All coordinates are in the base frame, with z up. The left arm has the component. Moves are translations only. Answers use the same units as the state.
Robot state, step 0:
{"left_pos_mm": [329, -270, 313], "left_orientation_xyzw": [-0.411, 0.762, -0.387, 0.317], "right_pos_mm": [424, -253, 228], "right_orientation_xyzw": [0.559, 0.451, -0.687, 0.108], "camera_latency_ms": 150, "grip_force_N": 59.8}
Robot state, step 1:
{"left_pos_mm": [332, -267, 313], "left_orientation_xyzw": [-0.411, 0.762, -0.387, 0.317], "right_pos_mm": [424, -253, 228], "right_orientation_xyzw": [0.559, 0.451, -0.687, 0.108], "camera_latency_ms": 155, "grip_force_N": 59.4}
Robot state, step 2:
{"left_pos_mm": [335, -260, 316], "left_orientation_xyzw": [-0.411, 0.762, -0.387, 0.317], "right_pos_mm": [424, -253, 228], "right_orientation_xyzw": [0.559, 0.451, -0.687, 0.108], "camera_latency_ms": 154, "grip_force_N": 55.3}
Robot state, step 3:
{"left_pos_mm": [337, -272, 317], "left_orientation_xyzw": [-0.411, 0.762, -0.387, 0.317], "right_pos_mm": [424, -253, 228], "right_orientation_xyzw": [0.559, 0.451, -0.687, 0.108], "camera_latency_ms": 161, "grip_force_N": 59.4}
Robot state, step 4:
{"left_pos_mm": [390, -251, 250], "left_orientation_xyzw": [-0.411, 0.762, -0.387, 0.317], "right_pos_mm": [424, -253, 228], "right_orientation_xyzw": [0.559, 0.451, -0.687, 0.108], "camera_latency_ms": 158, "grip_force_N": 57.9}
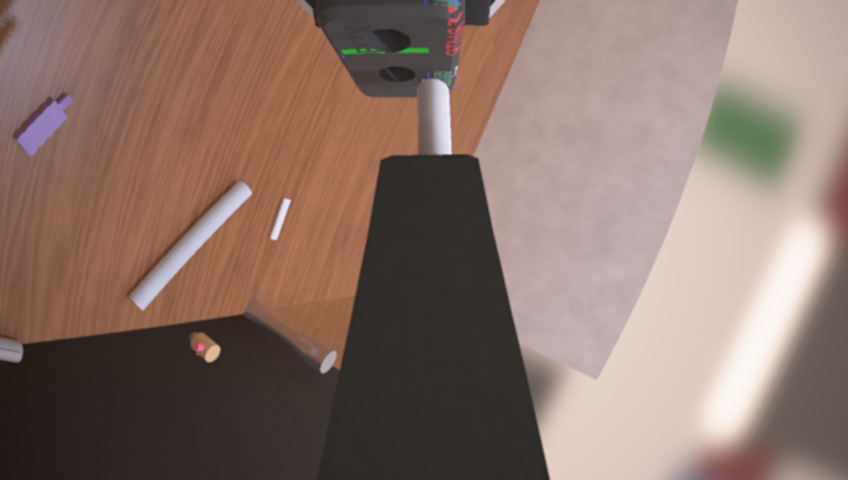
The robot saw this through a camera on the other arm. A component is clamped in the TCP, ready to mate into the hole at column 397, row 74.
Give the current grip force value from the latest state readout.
57.9 N
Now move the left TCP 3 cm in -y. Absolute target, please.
[390, -281, 250]
